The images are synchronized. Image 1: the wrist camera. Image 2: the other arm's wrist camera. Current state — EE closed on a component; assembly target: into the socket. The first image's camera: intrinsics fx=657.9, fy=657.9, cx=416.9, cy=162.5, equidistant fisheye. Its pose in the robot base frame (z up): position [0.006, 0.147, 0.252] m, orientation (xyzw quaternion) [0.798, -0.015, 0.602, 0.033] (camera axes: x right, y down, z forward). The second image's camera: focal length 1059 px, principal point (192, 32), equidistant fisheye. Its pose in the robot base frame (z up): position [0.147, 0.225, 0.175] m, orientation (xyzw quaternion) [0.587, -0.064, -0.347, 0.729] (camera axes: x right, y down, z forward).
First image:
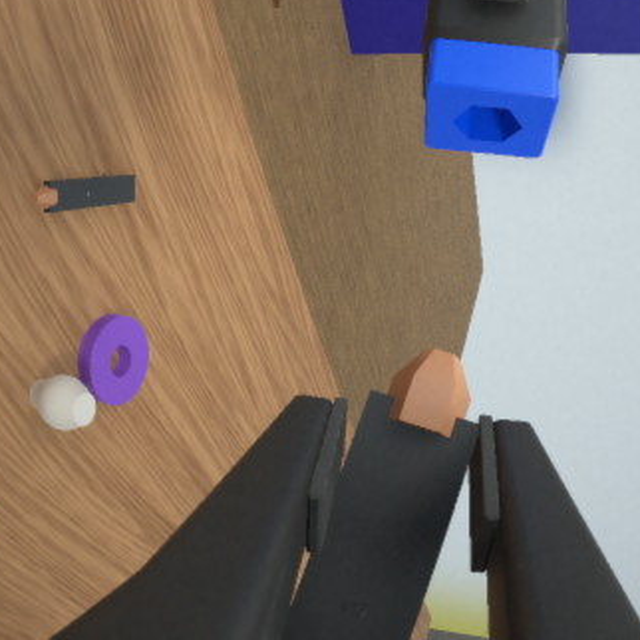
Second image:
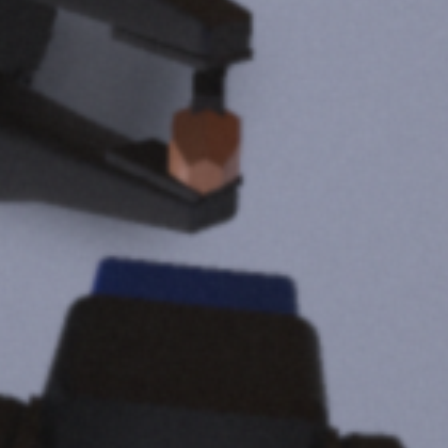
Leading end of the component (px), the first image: (442, 355)
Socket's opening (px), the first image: (487, 124)
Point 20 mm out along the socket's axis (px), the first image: (479, 238)
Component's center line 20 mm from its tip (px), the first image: (396, 494)
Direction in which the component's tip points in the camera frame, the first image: [0.31, -0.81, 0.50]
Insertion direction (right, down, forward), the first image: [0.11, -0.86, 0.50]
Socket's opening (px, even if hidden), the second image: (187, 355)
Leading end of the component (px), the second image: (204, 176)
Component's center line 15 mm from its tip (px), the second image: (206, 117)
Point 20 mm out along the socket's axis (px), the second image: (195, 263)
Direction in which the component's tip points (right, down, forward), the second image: [-0.03, 0.44, -0.90]
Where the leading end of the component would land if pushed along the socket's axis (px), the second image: (192, 324)
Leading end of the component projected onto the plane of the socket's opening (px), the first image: (465, 122)
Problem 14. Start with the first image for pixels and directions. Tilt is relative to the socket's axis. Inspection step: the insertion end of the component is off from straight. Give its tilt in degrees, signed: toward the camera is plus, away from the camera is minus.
-2°
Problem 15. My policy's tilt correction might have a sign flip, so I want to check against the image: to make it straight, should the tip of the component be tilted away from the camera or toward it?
The tip should be tilted toward the camera.
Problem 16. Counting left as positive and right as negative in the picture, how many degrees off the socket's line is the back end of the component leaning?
11°
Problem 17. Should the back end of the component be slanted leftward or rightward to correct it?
It should be slanted rightward.
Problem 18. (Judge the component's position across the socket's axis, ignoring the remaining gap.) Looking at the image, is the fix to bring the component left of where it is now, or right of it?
The fix is to bring it right.
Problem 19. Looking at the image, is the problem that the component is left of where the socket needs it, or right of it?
It's left of it.
